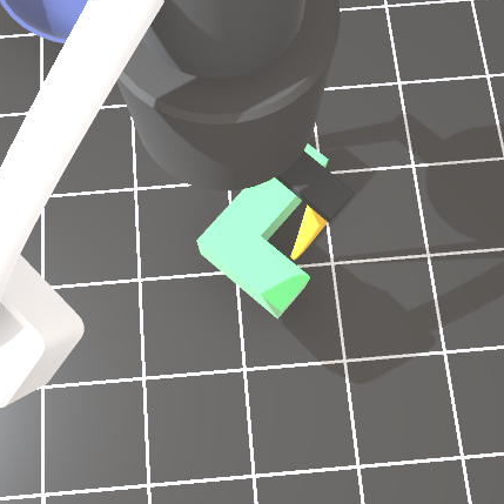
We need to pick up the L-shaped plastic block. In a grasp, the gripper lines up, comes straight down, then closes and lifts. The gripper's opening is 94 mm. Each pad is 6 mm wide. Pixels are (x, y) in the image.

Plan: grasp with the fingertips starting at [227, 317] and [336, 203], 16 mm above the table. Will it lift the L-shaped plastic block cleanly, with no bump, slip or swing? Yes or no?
Yes
